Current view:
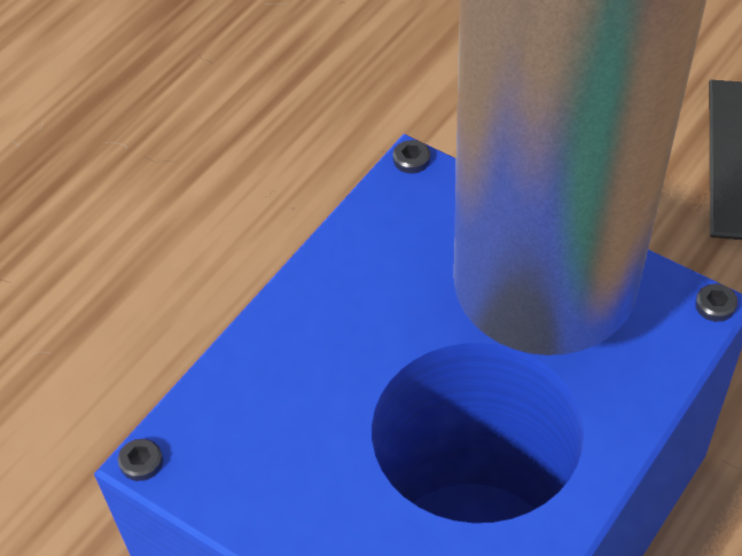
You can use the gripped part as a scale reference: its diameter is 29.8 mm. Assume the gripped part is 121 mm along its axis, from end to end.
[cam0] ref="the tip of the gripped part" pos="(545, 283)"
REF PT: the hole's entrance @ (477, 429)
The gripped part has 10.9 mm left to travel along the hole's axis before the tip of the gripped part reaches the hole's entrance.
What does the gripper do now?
Swing the gripped part's upper end 3 degrees away from the viewer, pivoting on its lower end. Shift the gripped part 9.0 mm to the left and 22.1 mm toward the viewer. Then slide it straight in.

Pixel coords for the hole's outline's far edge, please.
(485, 343)

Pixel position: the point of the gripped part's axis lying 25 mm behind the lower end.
(557, 183)

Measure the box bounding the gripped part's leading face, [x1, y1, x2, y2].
[465, 219, 625, 351]

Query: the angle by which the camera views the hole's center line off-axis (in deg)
32 degrees

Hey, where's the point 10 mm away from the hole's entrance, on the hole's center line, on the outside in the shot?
(479, 395)

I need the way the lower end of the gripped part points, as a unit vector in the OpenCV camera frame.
[0.01, 0.50, 0.87]

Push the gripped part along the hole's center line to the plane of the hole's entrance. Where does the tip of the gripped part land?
(540, 323)

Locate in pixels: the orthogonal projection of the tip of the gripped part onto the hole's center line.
(479, 391)
